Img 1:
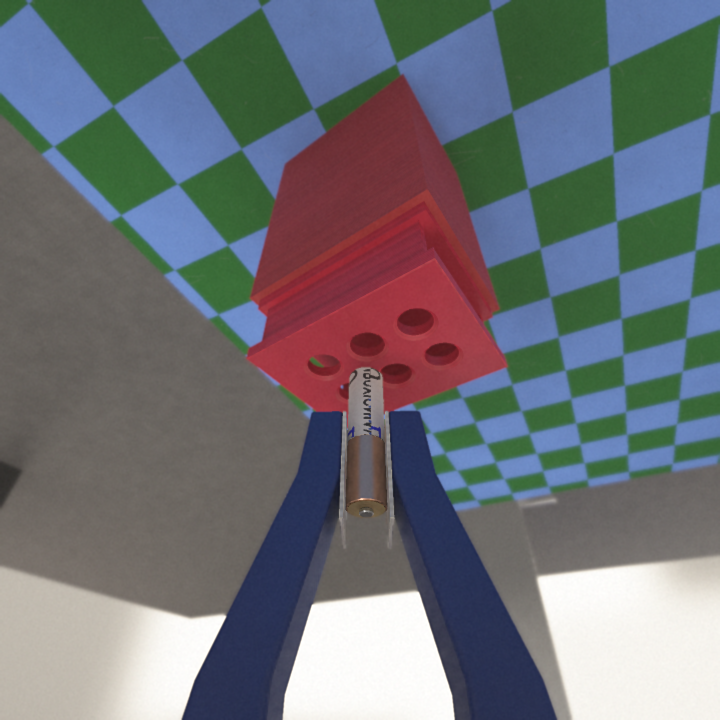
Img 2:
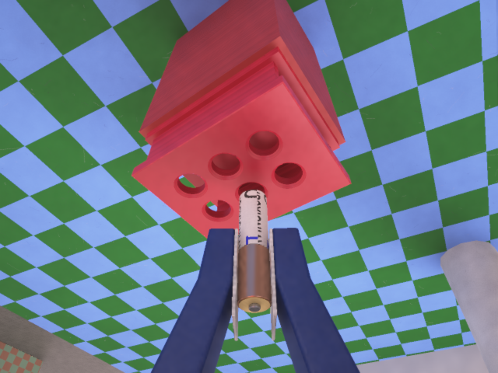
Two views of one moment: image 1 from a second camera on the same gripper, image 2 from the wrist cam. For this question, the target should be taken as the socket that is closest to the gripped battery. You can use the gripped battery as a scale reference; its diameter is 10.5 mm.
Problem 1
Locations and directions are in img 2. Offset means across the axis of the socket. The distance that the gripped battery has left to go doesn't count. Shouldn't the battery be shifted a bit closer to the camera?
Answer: No

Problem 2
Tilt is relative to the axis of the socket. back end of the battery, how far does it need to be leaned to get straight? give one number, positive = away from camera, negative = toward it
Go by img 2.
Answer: -3°
